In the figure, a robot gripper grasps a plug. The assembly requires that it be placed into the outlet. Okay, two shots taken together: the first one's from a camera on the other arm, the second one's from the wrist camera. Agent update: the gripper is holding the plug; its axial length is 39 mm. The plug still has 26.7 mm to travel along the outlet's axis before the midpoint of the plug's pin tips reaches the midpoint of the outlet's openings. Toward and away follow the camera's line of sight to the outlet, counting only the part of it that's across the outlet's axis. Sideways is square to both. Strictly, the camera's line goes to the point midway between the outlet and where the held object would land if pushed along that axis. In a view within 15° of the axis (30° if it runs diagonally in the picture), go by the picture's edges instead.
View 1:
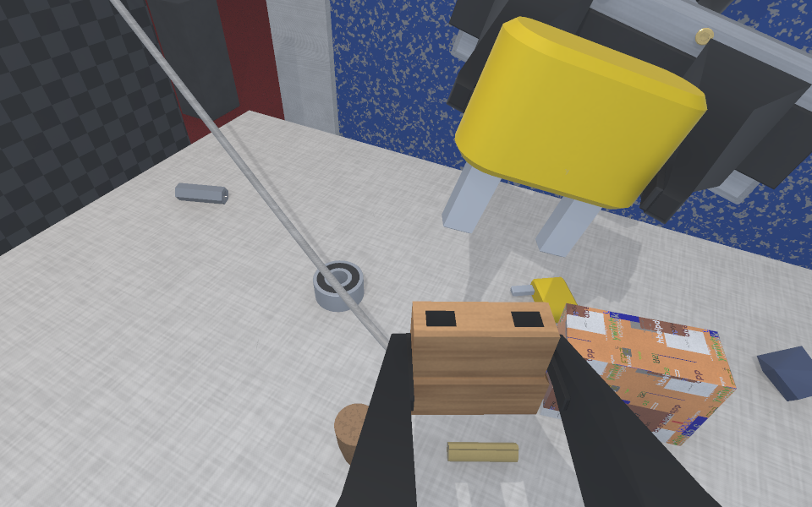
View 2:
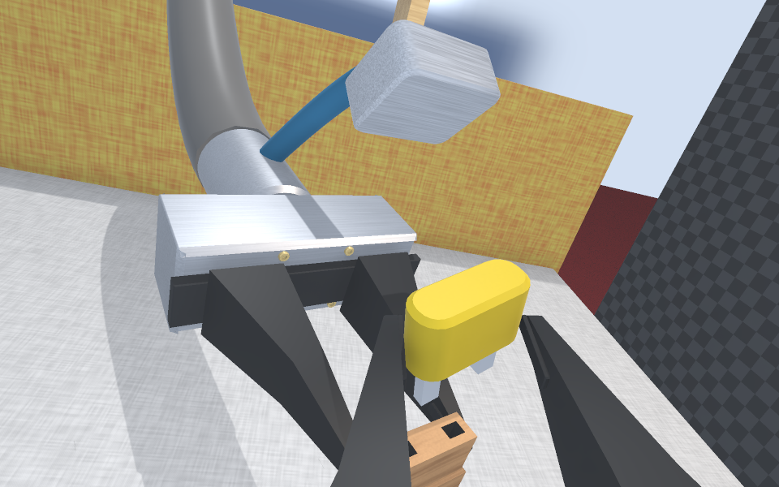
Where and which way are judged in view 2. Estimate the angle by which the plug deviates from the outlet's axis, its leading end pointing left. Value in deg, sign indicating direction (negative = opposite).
-8
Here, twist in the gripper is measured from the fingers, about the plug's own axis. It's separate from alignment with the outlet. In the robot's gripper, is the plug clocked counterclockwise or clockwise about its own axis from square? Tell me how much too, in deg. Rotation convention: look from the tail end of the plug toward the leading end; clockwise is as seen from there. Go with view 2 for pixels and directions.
Counterclockwise, 31 degrees
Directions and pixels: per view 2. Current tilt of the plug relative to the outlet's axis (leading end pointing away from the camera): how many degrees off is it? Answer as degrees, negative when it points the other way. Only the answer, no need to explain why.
+14
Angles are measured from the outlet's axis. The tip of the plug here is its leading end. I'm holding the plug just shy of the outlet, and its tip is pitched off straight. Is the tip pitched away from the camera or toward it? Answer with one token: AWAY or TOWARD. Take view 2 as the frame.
AWAY
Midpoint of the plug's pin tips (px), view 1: (503, 237)
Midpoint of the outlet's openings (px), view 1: (484, 318)
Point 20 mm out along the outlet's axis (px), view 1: (497, 260)
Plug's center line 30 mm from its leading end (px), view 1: (581, 109)
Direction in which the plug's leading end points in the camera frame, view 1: [-0.31, 0.72, 0.62]
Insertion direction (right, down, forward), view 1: [-0.04, 0.75, 0.66]
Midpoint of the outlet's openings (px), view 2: (429, 439)
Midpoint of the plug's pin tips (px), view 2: (454, 381)
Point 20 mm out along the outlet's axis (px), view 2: (448, 397)
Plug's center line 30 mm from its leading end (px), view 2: (466, 312)
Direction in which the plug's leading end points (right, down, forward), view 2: [-0.03, 0.81, 0.58]
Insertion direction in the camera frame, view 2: [-0.26, 0.86, 0.43]
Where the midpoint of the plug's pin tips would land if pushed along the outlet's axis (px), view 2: (429, 439)
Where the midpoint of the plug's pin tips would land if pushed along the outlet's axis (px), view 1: (484, 319)
